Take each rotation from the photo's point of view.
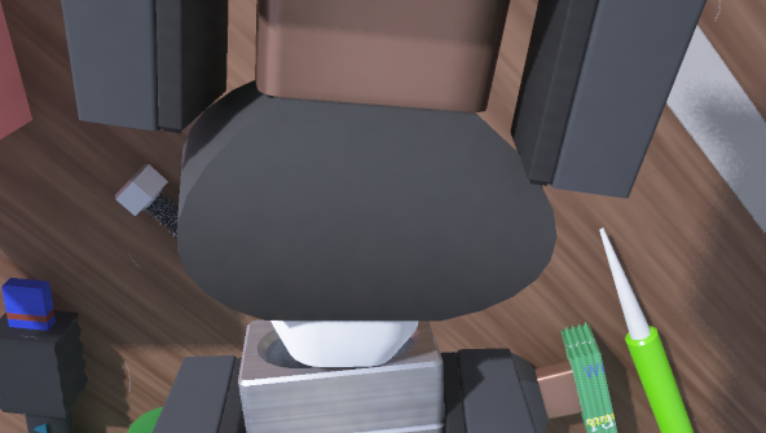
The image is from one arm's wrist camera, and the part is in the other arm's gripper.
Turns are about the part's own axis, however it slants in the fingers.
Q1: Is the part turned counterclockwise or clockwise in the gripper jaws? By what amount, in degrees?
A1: 15° counterclockwise
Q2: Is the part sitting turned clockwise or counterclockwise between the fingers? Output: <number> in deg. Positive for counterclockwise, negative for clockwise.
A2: 15
